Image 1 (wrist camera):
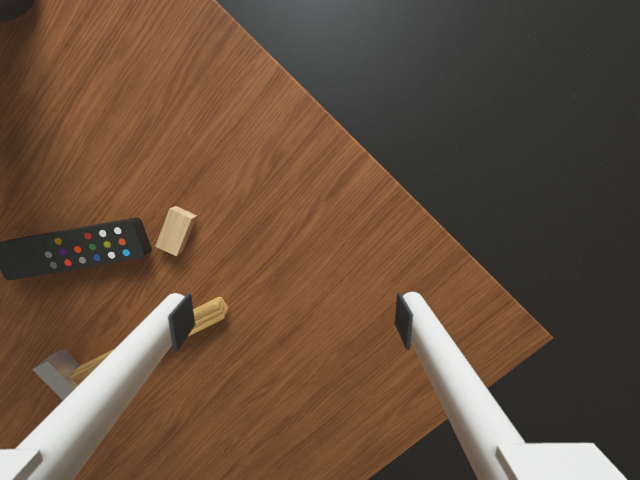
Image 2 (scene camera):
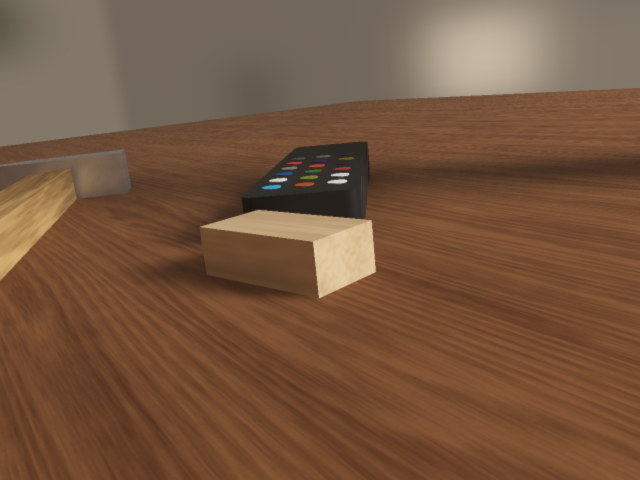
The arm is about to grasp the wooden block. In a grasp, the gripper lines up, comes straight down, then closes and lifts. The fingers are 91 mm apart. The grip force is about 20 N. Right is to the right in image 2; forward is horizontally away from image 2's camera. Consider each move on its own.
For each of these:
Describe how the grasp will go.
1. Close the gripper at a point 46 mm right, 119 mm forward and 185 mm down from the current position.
It slips out as the fingers close.
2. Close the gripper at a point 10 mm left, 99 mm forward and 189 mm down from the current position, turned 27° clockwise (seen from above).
A finger hits the wooden block on the way in.
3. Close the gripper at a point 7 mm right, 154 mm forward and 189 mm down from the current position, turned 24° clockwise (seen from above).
A finger hits the remote on the way in.
